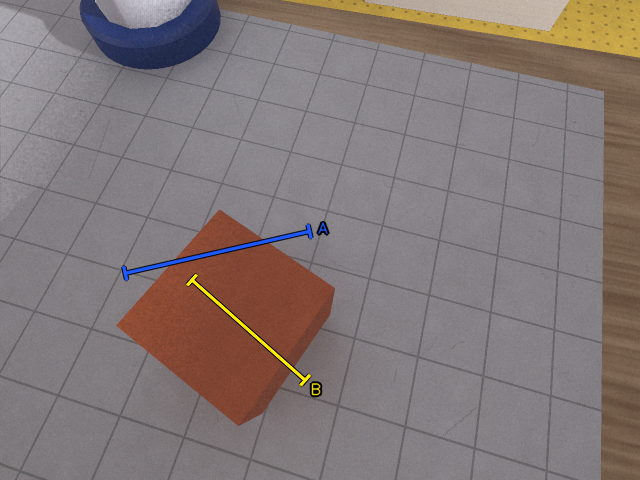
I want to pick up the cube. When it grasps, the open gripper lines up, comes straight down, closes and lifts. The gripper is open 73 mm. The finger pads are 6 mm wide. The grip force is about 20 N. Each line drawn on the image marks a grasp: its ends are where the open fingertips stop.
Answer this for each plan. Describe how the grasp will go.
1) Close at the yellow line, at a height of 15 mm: It's held firmly, and lifts cleanly.
